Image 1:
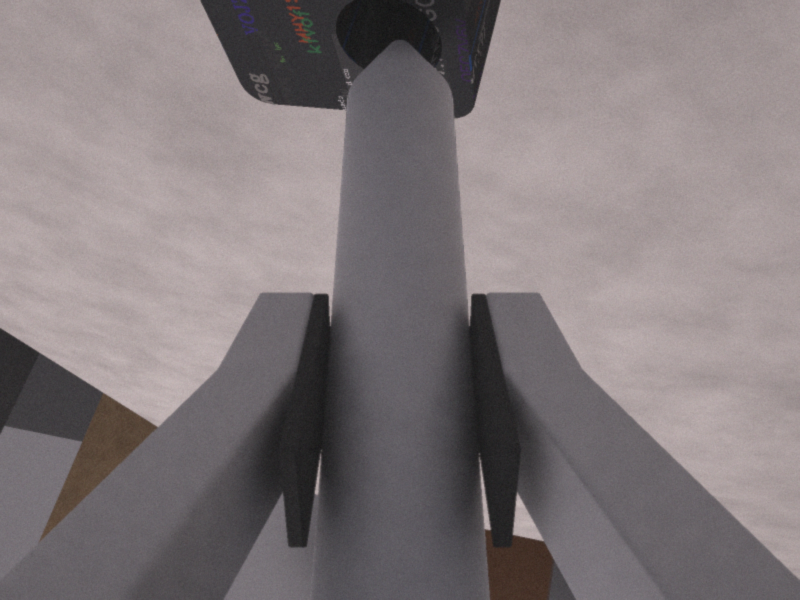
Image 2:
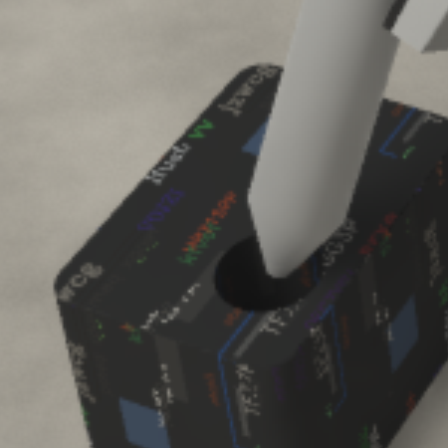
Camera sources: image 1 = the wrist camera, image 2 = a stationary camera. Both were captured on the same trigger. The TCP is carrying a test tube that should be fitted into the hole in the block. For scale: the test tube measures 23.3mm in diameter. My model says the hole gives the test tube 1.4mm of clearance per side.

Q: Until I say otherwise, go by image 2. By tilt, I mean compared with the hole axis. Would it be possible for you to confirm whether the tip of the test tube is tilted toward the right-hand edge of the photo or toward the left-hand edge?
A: It is tilted toward the left-hand edge.
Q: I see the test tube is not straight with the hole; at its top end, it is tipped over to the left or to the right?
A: It is tipped to the right.
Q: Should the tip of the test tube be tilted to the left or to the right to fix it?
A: The tip should be tilted to the right.
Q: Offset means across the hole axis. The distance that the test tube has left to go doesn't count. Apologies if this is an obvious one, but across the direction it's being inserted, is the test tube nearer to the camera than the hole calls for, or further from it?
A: nearer
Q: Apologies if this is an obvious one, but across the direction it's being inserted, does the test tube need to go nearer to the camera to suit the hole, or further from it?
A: further
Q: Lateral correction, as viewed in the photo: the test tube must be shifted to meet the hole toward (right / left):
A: Left
